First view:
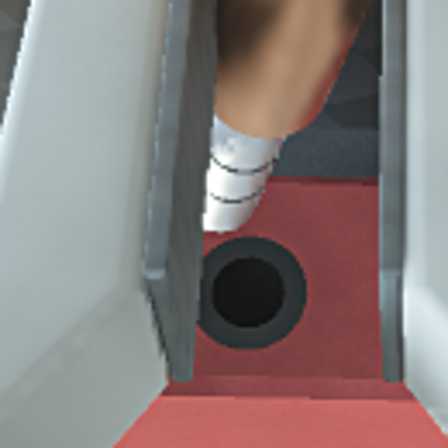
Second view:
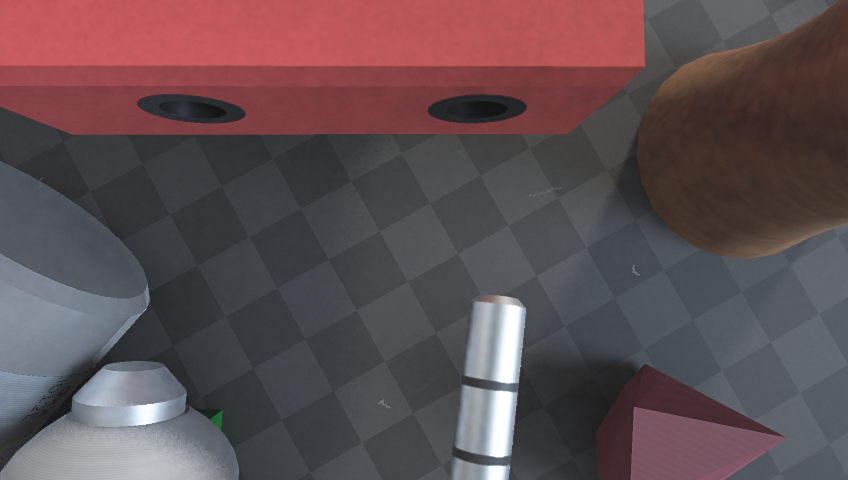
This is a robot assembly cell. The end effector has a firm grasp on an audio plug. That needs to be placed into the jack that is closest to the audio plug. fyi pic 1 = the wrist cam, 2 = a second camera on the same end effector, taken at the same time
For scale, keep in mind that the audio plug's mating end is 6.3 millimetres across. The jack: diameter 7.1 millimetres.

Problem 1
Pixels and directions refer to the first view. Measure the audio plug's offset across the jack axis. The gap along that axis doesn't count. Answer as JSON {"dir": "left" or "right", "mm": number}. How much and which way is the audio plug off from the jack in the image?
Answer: {"dir": "left", "mm": 2.2}

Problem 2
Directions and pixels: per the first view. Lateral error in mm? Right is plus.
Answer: -2.2 mm

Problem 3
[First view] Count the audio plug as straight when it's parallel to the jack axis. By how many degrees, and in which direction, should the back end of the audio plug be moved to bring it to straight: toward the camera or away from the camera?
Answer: 7°, away from the camera

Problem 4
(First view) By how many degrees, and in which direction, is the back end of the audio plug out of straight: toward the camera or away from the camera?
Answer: 7°, toward the camera

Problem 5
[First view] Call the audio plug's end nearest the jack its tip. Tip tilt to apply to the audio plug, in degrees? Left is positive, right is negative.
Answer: -7°

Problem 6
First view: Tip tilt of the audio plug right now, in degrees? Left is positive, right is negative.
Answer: +7°
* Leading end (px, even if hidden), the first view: [219, 199]
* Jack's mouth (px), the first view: [248, 292]
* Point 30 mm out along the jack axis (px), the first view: [244, 156]
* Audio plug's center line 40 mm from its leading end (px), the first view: [283, 23]
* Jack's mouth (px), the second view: [476, 109]
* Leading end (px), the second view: [498, 297]
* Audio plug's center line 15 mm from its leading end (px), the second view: [483, 433]
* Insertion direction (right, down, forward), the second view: [-0.01, -1.00, 0.05]
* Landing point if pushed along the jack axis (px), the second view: [496, 109]
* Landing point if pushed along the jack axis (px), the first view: [225, 293]

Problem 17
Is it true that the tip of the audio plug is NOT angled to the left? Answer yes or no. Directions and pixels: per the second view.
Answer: yes

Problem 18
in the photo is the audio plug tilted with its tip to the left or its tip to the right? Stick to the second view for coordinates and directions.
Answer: right
